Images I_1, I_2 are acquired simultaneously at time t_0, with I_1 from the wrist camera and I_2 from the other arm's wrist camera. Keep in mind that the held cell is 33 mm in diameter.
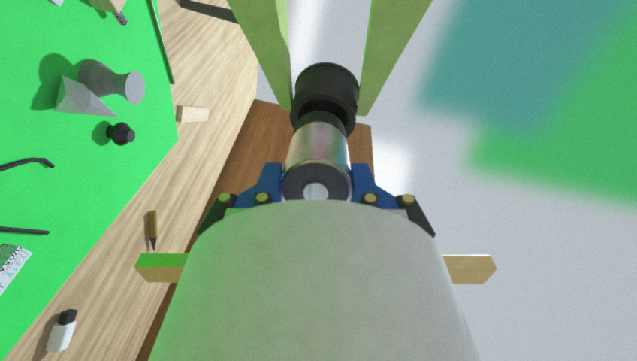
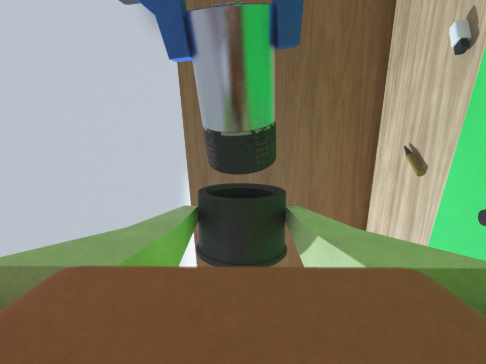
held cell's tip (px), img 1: [319, 135]
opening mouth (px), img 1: [322, 121]
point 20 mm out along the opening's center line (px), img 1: [318, 143]
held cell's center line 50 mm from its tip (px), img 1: [316, 178]
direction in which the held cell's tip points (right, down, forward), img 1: [0.03, -0.55, 0.83]
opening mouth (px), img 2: [242, 190]
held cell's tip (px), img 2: [242, 158]
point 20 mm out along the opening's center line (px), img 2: [242, 151]
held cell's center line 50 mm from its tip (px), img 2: [232, 42]
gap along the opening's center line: 16.7 mm
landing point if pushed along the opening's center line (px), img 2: [242, 191]
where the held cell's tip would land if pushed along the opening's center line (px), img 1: [322, 117]

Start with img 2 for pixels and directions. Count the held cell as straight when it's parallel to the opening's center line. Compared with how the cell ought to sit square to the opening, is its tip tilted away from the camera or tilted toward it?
Away from the camera

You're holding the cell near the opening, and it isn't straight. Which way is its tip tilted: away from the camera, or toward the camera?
away

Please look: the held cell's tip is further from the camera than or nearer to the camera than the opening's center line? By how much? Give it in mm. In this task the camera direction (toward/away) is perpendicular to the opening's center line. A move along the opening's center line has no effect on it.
nearer, 3.7 mm
